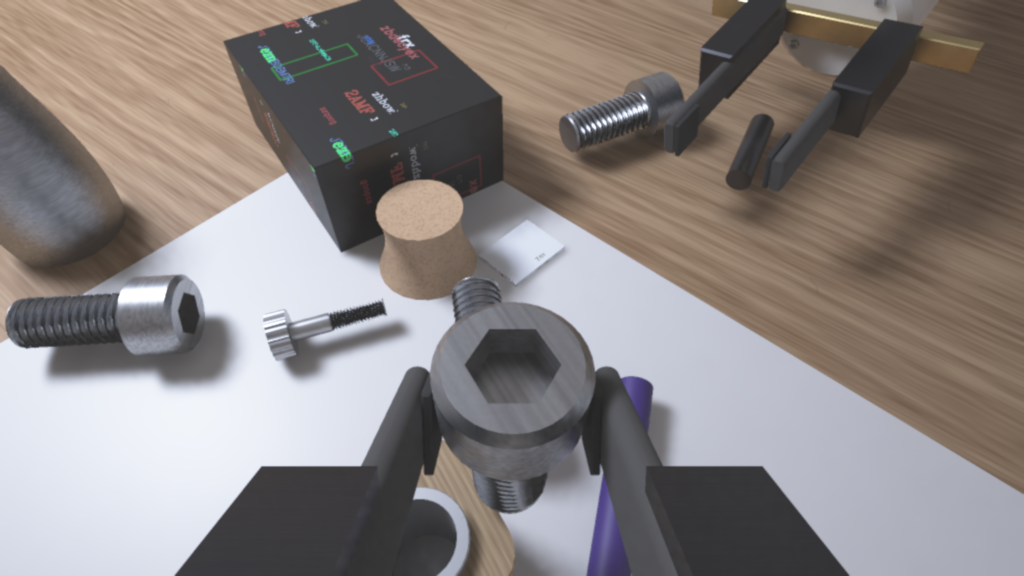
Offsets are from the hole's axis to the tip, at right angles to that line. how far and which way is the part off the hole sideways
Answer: 26.5 mm right
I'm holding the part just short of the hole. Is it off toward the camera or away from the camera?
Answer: It's off away from the camera.
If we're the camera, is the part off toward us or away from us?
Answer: away from us
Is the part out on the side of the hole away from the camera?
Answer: Yes
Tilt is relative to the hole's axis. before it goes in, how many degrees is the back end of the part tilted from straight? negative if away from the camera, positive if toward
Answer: +3°
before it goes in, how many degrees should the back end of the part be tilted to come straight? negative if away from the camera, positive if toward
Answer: -3°
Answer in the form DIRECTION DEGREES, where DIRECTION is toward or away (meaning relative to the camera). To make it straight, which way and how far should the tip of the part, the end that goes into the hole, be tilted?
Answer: toward 3
